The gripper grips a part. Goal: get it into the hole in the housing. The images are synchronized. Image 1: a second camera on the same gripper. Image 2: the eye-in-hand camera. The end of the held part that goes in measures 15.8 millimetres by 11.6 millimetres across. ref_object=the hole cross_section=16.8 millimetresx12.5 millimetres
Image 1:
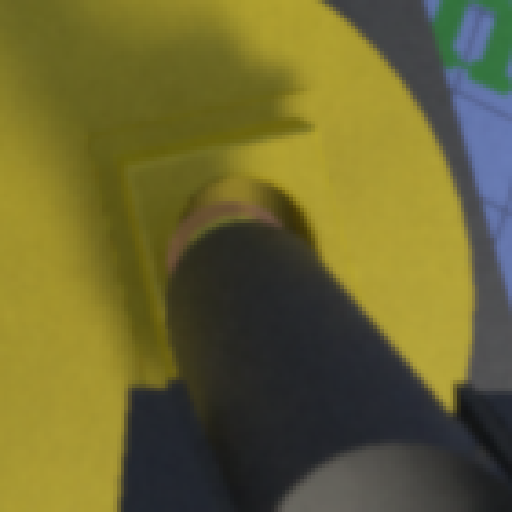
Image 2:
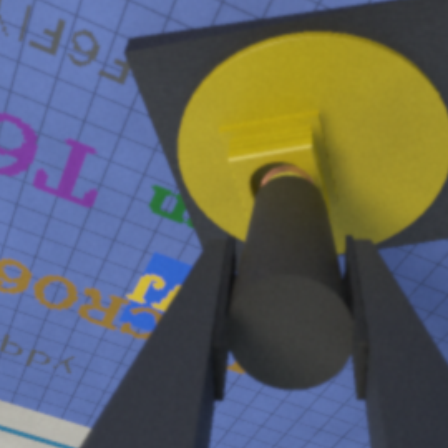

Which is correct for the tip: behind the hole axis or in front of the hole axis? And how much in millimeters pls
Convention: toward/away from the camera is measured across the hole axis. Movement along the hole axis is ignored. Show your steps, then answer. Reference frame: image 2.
Image 2: tip at (290, 196), hole at (281, 192)
Image 1: tip at (235, 283), hole at (253, 274)
Let g be the gap along the axis, d the offset away from image 2's camera, and s the offset to the right in image 2
s ≈ 2.1 mm
In image 2 it looks 0.8 mm out along the axis: 0.65 g + 0.76 d - 0.01 s = 0.8
In image 1 it looks -0.6 mm out along the axis: 0.29 g - 0.63 d - 0.72 s = -0.6
Solving: g = 1.9 mm, d = -0.6 mm
So: In front, 0.6 mm
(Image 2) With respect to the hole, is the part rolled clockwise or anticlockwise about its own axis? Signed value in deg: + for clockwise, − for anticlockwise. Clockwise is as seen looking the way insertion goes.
-3
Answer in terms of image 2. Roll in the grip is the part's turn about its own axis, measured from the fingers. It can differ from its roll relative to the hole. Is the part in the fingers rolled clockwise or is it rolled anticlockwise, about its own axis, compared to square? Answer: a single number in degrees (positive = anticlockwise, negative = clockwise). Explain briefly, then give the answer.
Across its tip, its midline runs from (266, 202) to (314, 190)
Square in the fingers, that would run from (265, 196) to (315, 196)
So it's rolled about 15° anticlockwise
So: 15
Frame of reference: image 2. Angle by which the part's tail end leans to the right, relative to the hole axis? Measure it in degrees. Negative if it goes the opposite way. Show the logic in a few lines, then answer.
Tip at (290, 196)
30 mm back along its center line: (290, 275)
If it were straight, that would be at (290, 303)
The difference has a component of 0.8 px to the left
At about 5.47 px/mm, that's 0.8 / 5.47 = 0.1 mm
Its tail end leans asin(0.1 / 30) = 0° that way
So: 0
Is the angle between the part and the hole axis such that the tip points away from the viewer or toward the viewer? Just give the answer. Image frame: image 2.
Away
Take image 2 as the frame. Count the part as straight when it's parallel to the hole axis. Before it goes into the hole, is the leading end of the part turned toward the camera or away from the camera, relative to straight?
away
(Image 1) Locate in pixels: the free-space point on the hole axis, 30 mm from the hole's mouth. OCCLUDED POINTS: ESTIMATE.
(349, 363)
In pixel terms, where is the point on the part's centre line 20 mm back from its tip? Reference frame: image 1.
(295, 400)
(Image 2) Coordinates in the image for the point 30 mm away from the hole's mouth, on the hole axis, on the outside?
(279, 297)
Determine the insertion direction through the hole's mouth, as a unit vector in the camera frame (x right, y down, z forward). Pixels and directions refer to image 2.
[-0.02, -0.61, 0.79]
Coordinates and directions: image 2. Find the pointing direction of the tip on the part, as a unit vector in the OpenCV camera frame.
[-0.02, -0.42, 0.91]
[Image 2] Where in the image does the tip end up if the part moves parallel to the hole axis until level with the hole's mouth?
(290, 191)
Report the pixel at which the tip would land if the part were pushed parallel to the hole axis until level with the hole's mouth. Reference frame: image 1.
(230, 279)
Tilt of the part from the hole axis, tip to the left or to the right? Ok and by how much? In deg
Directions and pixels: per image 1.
0°
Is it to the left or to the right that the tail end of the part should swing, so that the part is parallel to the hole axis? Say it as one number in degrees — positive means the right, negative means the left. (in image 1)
0
